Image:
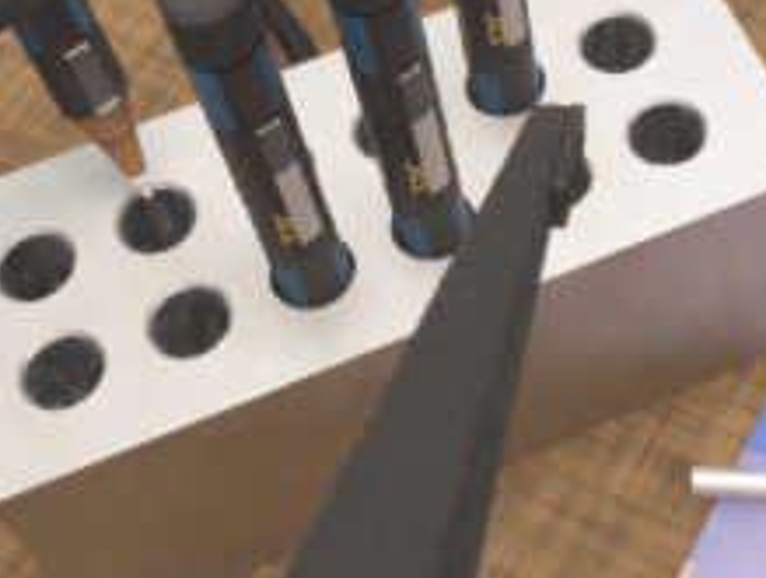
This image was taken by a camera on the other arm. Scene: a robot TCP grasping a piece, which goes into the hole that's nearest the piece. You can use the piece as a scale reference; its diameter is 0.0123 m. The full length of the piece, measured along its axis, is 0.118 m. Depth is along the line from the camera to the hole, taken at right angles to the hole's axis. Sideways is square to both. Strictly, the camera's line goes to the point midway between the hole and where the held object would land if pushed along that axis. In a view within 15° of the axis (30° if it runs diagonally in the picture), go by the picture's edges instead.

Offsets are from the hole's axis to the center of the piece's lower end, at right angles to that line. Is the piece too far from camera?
Yes

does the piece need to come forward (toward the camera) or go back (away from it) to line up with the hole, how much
forward, 4 mm

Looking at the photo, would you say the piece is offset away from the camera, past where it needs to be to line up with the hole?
Yes

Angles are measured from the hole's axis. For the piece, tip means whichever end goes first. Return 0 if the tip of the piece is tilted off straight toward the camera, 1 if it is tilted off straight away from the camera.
0

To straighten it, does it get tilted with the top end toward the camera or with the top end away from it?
Top toward
